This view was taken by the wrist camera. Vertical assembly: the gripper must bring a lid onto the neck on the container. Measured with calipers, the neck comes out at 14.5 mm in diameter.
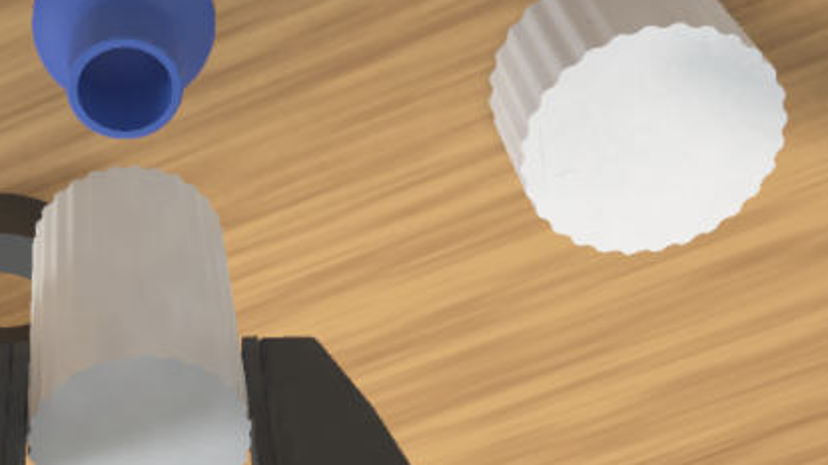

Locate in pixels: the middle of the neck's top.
(125, 90)
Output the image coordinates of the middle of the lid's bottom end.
(128, 245)
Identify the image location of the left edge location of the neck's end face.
(66, 90)
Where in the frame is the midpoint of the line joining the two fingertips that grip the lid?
(136, 356)
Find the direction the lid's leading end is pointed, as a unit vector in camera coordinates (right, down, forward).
[-0.09, -0.55, 0.83]
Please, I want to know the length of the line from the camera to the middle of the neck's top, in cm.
17.8 cm
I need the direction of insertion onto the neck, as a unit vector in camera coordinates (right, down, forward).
[-0.06, -0.53, 0.84]
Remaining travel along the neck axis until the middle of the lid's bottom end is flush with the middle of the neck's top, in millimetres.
34 mm
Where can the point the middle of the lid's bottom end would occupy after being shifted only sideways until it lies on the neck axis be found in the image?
(126, 245)
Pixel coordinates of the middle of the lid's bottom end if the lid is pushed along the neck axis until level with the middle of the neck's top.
(126, 89)
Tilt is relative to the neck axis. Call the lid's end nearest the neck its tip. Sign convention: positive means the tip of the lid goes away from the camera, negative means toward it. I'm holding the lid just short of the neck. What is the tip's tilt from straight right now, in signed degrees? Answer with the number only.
-2
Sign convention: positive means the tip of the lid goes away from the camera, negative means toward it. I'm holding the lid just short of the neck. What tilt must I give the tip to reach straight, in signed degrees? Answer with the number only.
2
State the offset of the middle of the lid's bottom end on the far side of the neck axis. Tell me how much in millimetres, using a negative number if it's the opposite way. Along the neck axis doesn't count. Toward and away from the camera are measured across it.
0
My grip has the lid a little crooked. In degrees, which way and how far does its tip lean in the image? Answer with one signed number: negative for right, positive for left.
2°
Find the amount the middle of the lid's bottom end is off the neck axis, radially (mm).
0
